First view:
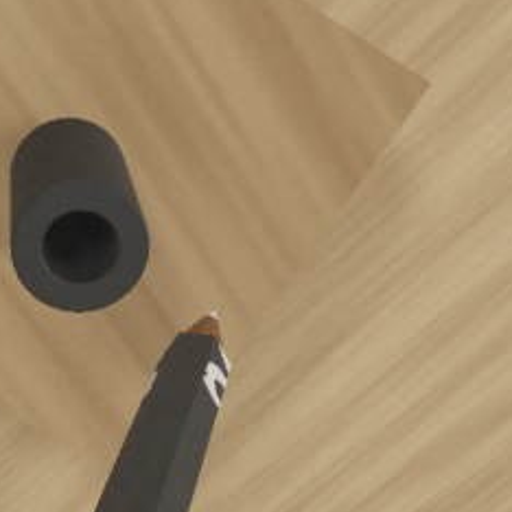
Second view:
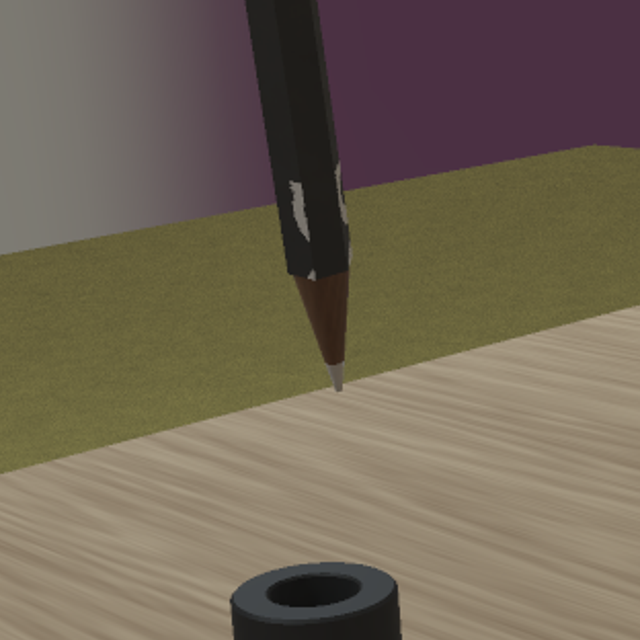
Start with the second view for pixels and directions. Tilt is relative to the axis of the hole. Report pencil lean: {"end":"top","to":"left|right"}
{"end":"top","to":"left"}
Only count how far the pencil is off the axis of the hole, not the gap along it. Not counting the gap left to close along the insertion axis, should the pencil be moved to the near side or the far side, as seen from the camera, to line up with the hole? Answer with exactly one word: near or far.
near
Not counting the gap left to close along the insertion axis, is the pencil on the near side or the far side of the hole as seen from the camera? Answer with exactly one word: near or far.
far
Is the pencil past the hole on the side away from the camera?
Yes
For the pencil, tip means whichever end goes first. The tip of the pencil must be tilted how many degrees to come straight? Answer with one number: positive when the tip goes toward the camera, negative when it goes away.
+15°
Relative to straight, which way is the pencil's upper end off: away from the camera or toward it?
Its upper end is off toward the camera.
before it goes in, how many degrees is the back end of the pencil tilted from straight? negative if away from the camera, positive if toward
+15°
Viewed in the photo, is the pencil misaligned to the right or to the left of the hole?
Right
